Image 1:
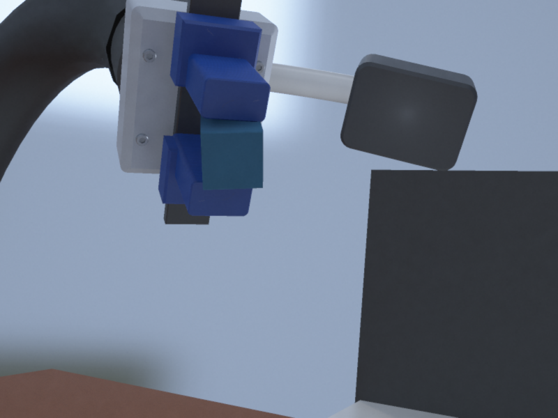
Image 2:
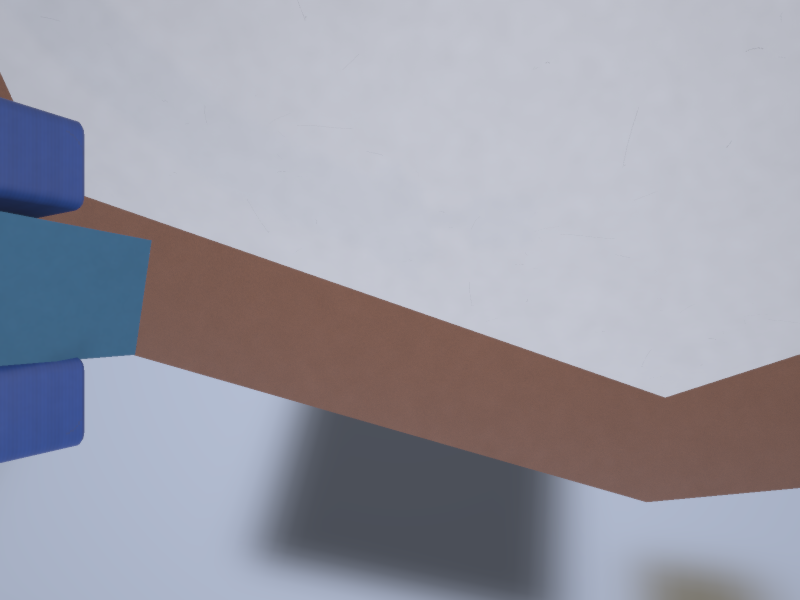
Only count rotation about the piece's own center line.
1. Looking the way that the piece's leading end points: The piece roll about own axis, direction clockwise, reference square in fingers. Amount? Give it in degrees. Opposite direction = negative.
9
